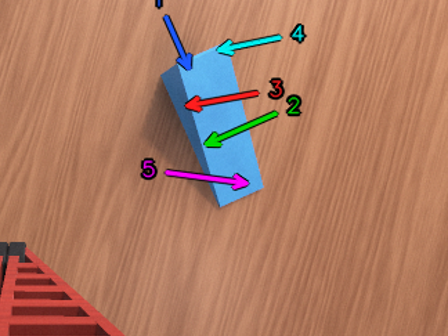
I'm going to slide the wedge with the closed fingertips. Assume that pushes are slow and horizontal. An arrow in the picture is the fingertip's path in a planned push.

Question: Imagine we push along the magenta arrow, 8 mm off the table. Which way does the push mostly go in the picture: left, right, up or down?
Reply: right

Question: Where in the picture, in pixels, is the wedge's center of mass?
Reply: (209, 109)

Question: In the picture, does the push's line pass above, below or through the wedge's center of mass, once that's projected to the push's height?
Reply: Below it

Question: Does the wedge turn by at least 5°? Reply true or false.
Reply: true
